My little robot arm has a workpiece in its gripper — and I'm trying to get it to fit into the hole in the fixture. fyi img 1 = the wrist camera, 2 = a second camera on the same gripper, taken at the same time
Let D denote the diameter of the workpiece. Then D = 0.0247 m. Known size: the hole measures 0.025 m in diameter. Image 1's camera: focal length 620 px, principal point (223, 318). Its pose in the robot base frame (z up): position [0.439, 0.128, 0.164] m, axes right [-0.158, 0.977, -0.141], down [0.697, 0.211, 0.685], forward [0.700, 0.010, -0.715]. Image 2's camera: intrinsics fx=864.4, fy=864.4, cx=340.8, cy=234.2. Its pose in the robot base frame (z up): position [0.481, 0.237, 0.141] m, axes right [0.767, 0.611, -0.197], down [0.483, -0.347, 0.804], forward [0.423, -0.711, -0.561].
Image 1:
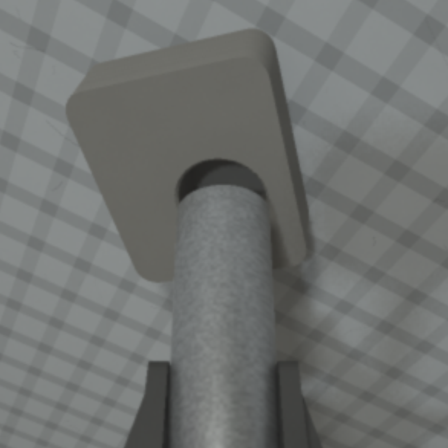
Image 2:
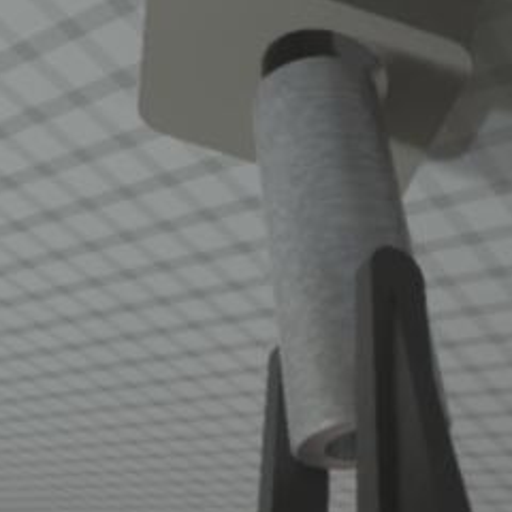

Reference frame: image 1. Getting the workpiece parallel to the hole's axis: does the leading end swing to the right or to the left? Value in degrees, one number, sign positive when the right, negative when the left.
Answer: 11

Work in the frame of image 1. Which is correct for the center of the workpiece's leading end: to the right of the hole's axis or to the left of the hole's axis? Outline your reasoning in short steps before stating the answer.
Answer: Leading end at (223, 215), hole at (221, 201)
Gap along the axis ≈ 8.3 mm
Pushed straight in, it lands at (227, 198)
Its miss has a component of 4.6 px to the right
Scale that way ≈ 3.61 px/mm
Offset = 4.6 / 3.61 = 1.3 mm
Answer: right

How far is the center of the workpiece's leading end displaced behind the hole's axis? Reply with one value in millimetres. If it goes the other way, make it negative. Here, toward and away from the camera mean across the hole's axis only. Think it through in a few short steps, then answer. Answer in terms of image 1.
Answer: Image 1: leading end at (223, 215), hole at (221, 201)
Image 2: leading end at (315, 102), hole at (325, 80)
Let g be the gap along the axis, d the offset away from image 1's camera, and s the offset to the right in image 1
s ≈ 1.3 mm
In image 1 it looks 3.4 mm out along the axis: 0.56 g + 0.83 d - 0.01 s = 3.4
In image 2 it looks -0.7 mm across the axis (right is positive): 0.88 d + 0.48 s = -0.7
Solving: g = 8.3 mm, d = -1.5 mm
Answer: -1.5

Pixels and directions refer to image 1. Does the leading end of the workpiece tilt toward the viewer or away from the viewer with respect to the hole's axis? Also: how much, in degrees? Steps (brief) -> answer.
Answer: If it were straight, the workpiece would be seen about 35° from end-on
It's seen about 52° from end-on
Its back end leans 52 - 35 = 17° away from the viewer, so its leading end points toward the viewer
Answer: toward, 17 deg
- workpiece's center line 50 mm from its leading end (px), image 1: (223, 391)
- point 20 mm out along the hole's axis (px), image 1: (210, 245)
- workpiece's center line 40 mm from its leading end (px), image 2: (345, 280)
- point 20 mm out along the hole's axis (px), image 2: (303, 154)
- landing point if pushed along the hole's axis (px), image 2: (324, 72)

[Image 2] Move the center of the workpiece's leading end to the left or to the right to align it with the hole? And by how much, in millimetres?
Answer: right, 0.7 mm

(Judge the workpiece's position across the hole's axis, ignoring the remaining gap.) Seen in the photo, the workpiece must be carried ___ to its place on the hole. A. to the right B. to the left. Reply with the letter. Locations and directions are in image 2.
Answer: A
